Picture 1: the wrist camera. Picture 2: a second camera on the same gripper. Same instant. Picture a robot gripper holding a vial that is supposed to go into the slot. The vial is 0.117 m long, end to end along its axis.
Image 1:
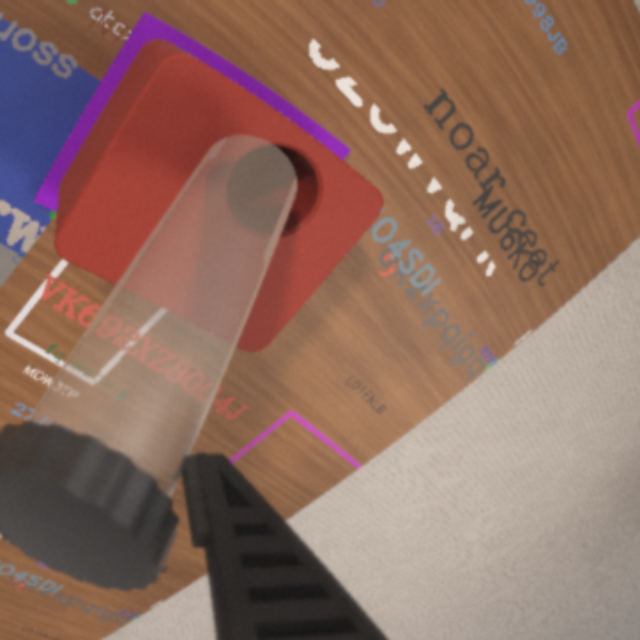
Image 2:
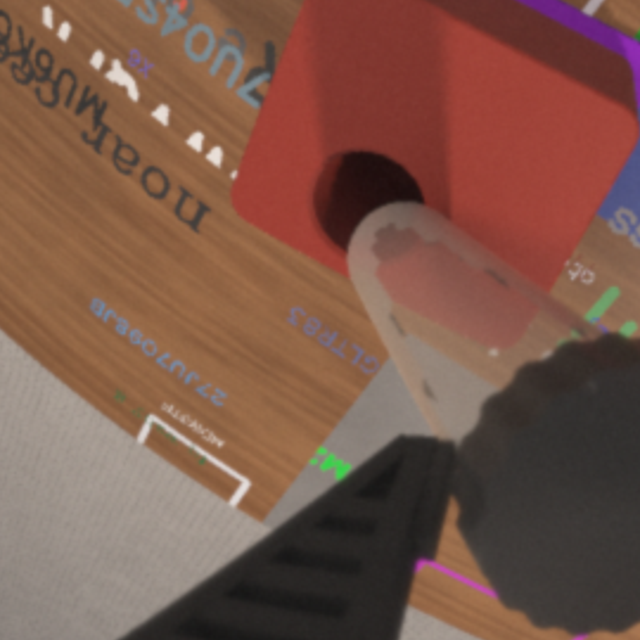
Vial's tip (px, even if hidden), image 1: [249, 177]
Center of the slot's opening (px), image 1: [274, 191]
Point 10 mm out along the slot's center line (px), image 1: [283, 203]
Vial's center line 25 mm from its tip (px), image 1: [226, 220]
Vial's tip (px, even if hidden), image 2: [403, 258]
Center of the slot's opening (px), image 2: [367, 209]
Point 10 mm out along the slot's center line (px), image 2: [355, 226]
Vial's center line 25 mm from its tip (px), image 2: [427, 285]
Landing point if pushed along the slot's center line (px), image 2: [414, 238]
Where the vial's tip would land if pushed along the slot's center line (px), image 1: [240, 165]

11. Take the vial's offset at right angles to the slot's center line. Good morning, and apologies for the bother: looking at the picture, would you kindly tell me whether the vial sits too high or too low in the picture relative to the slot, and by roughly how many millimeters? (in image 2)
Too low, by 7.3 mm

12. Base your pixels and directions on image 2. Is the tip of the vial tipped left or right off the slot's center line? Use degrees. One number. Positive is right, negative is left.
-26

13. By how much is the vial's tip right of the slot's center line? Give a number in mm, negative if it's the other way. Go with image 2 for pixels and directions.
11.4

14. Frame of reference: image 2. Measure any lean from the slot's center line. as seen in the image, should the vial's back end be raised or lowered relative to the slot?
it should be lowered.
